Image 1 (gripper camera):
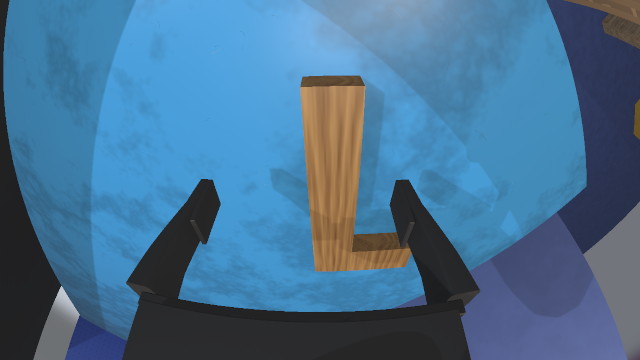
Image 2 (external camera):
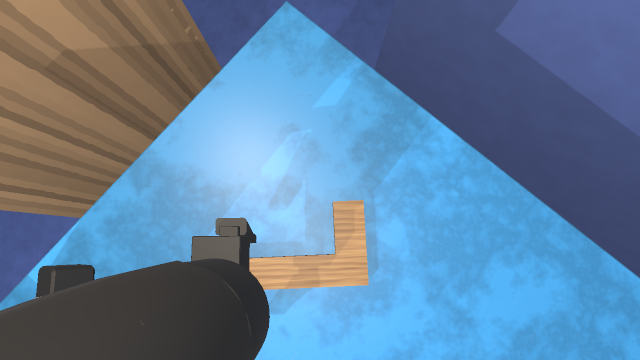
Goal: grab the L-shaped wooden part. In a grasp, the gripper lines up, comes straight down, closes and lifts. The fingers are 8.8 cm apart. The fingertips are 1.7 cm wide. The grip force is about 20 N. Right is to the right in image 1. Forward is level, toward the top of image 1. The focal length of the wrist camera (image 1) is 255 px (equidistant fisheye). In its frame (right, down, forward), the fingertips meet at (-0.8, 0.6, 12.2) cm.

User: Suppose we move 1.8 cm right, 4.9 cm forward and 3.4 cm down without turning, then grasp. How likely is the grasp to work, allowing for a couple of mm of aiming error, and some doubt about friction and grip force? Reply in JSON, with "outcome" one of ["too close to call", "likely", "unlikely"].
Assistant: {"outcome": "likely"}

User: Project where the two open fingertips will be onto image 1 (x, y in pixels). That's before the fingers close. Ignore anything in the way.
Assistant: (251, 73) and (422, 77)
